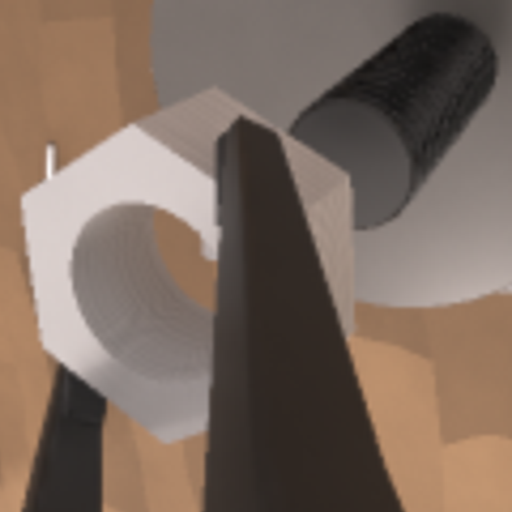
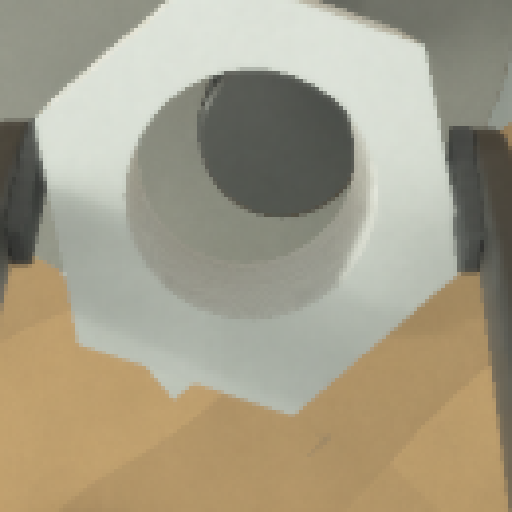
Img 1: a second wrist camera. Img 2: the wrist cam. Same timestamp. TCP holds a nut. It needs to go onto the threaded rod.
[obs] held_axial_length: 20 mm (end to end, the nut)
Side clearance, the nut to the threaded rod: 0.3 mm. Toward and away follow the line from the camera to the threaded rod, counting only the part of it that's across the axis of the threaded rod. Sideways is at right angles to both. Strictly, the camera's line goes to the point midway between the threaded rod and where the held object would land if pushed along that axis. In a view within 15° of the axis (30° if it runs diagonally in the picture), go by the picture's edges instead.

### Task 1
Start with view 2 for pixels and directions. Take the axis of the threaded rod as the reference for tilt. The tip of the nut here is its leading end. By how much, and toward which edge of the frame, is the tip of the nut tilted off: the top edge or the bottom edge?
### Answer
3.7° toward the bottom edge
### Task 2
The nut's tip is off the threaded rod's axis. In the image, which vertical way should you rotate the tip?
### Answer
Up
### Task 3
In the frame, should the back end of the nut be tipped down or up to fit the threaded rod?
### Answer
down
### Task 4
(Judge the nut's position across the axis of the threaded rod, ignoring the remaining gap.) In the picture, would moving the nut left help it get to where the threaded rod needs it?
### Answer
No
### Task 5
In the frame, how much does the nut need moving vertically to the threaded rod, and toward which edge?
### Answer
5 mm, toward the bottom edge
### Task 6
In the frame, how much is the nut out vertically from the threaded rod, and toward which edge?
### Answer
5 mm, toward the top edge
